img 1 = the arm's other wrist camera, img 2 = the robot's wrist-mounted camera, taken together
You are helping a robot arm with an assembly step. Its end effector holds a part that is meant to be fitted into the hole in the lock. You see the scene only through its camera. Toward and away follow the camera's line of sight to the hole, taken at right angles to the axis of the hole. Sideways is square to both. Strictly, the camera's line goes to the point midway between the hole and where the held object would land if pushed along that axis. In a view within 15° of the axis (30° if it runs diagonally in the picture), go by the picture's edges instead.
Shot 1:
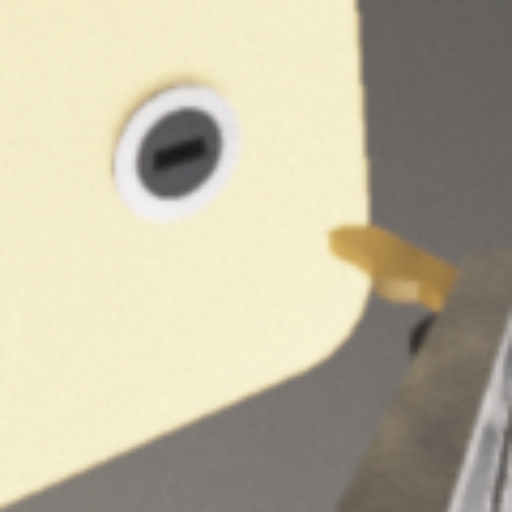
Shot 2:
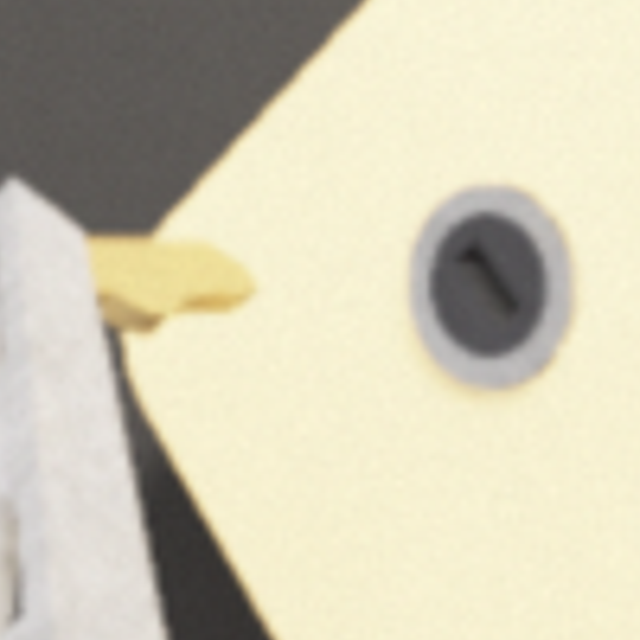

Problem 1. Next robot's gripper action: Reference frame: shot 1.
It's lined up and straight, so slide it straight in.

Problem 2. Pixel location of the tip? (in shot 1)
(335, 237)

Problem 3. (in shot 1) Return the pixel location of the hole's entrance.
(179, 153)

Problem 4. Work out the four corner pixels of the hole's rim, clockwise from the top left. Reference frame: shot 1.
(152, 152), (204, 135), (206, 155), (154, 172)

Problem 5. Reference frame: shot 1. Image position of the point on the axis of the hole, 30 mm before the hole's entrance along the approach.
(299, 218)

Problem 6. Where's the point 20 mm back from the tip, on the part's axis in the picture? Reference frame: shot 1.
(433, 290)

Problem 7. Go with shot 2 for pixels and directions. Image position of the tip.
(243, 287)

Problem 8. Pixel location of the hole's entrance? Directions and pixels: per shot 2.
(487, 284)

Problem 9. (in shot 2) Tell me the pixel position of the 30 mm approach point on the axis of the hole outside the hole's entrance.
(300, 286)

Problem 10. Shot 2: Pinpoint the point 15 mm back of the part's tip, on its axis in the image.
(127, 288)

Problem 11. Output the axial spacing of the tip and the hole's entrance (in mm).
38.0 mm

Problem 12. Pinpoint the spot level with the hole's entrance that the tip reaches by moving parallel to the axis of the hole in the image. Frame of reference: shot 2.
(487, 284)

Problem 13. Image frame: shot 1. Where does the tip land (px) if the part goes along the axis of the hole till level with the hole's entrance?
(180, 153)
